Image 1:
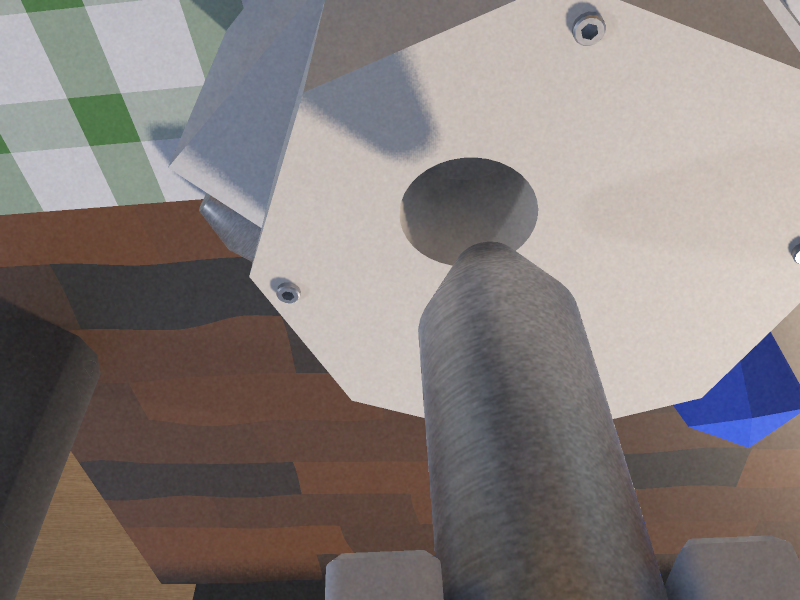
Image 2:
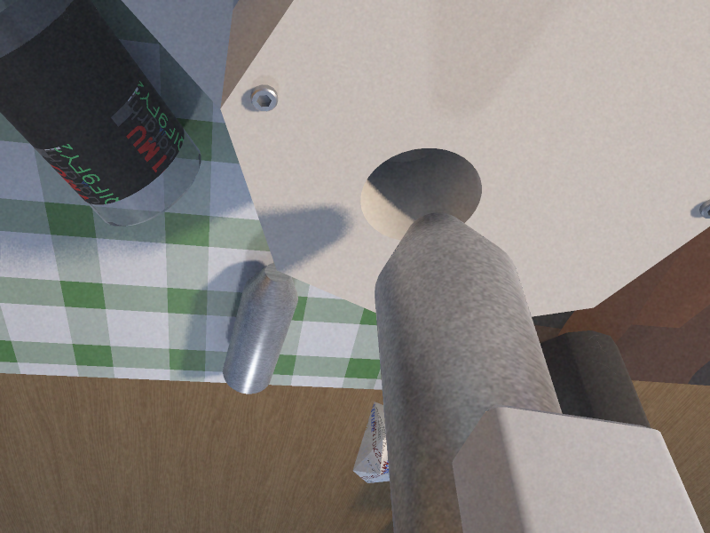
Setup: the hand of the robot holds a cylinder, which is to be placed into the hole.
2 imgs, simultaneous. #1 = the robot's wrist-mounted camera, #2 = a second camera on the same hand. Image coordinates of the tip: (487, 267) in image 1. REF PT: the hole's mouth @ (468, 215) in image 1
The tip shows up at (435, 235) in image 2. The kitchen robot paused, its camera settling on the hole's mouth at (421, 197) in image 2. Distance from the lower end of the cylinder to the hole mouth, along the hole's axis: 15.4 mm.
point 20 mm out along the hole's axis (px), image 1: (471, 285)
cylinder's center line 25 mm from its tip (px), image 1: (505, 367)
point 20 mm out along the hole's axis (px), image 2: (434, 261)
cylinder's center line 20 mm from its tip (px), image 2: (448, 304)
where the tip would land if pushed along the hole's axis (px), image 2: (425, 187)
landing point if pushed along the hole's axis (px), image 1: (483, 215)
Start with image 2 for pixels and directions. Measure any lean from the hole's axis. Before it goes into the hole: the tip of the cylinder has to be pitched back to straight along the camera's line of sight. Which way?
Toward the lens
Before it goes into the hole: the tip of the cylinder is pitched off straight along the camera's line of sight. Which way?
Away from the lens
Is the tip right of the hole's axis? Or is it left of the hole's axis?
right
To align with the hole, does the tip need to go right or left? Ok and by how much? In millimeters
left, 1 mm
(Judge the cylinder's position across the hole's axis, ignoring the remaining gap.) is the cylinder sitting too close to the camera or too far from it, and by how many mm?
too close to the camera, 3 mm
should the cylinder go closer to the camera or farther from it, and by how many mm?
farther from the camera, 3 mm
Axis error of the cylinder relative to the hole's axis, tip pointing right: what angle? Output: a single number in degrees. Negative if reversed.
+1
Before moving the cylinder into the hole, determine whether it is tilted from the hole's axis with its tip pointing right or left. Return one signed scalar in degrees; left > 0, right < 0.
-1
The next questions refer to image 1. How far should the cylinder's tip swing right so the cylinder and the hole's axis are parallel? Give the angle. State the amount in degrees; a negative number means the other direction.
+4
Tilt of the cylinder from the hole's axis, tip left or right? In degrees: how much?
left, 4°
